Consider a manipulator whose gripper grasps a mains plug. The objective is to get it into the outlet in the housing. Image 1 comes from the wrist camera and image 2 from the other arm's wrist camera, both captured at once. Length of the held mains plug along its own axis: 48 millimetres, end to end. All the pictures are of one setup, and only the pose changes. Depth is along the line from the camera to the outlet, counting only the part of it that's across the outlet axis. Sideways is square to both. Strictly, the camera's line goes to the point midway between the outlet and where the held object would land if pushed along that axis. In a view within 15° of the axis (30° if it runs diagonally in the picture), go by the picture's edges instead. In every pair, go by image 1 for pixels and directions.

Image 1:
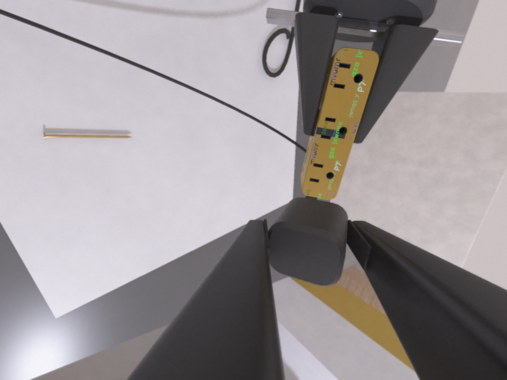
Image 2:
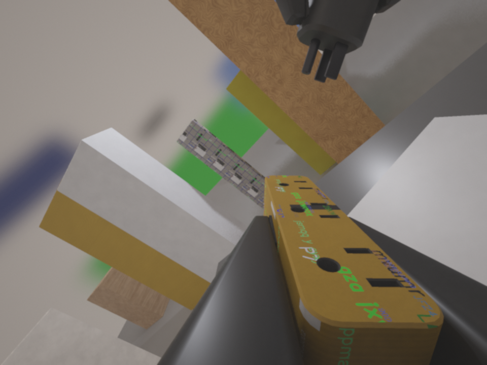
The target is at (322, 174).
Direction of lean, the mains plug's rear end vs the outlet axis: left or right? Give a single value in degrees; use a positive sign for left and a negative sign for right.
12.5
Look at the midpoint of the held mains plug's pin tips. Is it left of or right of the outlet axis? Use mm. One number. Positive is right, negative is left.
-9
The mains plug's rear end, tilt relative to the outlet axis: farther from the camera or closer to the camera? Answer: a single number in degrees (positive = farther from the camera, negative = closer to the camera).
-8.0
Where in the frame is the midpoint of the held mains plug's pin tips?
(319, 209)
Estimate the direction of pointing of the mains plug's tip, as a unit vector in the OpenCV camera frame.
[0.39, -0.29, 0.87]

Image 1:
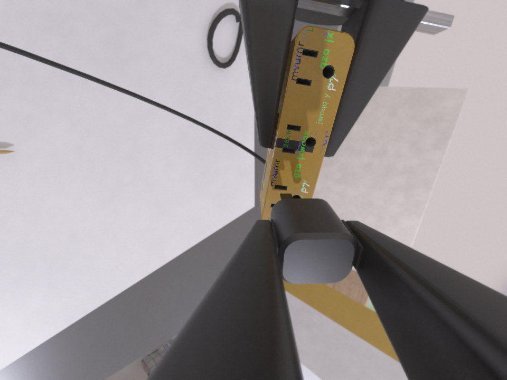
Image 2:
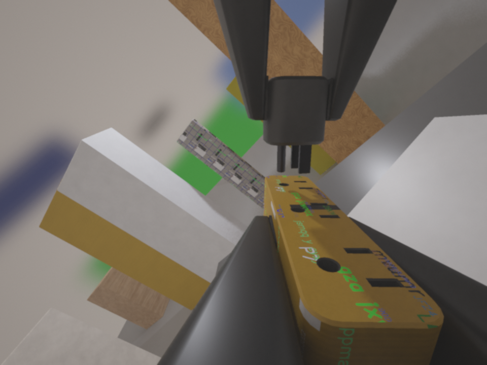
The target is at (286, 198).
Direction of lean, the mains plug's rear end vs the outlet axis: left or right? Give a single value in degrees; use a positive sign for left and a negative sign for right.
-1.3
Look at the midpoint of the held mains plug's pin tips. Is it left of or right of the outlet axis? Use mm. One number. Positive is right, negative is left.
2
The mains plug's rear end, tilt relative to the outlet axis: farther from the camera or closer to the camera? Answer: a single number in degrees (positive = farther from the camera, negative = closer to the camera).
0.9
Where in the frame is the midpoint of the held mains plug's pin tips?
(293, 204)
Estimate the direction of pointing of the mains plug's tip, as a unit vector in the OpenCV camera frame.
[-0.05, -0.40, 0.92]

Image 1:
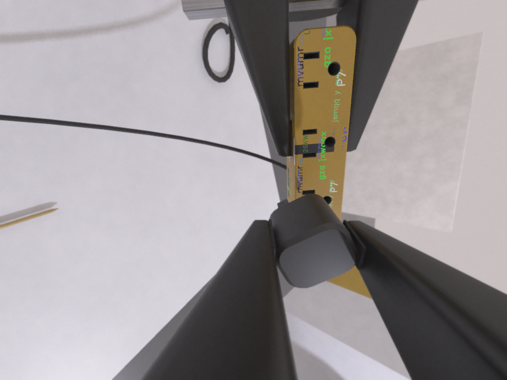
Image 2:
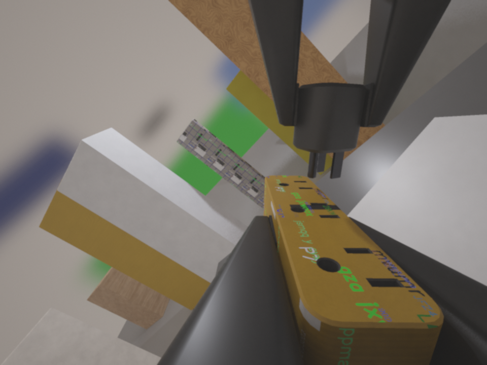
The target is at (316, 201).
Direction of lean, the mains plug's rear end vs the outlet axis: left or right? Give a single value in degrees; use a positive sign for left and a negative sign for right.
-1.1
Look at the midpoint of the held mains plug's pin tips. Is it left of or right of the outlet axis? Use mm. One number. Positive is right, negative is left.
-13
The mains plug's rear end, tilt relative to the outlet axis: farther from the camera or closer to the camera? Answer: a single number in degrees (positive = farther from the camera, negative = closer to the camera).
-2.7
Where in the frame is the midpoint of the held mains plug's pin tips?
(295, 206)
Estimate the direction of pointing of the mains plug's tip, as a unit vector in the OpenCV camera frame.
[-0.01, -0.34, 0.94]

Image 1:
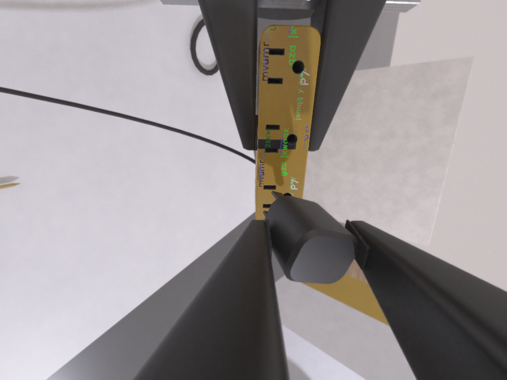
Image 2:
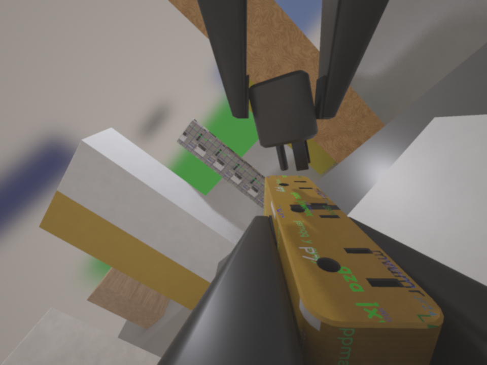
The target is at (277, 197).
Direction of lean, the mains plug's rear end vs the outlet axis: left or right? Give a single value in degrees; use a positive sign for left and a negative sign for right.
-14.0
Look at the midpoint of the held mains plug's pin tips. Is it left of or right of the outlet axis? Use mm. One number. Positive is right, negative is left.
0
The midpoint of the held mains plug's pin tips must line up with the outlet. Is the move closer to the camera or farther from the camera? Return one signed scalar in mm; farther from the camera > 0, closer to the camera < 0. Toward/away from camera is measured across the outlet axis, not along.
0
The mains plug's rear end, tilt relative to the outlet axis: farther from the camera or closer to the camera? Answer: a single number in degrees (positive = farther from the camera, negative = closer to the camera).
4.8
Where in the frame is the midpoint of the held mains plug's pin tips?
(279, 204)
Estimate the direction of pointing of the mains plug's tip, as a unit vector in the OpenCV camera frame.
[-0.27, -0.39, 0.88]

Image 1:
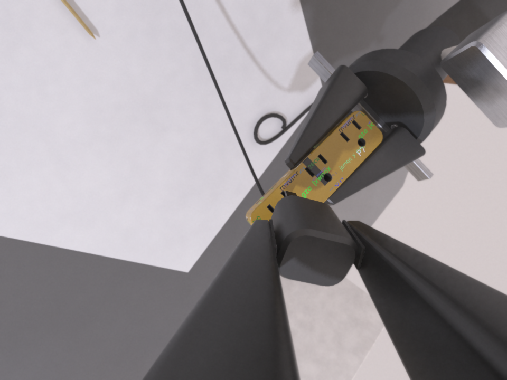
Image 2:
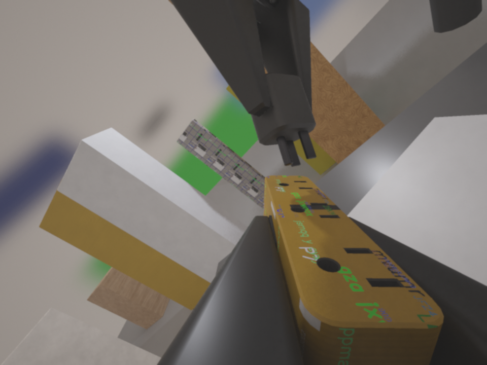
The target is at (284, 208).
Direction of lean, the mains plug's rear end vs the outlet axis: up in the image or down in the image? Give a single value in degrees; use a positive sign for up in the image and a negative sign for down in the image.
-28.6
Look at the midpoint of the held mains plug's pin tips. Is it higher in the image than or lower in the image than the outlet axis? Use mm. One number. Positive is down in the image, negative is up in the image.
-2
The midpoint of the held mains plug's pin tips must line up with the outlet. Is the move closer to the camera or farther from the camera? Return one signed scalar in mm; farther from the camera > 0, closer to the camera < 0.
-3
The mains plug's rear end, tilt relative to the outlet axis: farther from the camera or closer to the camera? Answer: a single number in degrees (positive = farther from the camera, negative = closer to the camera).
-7.4
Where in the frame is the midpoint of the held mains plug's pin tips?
(294, 204)
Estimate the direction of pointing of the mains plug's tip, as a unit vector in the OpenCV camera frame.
[-0.02, -0.39, 0.92]
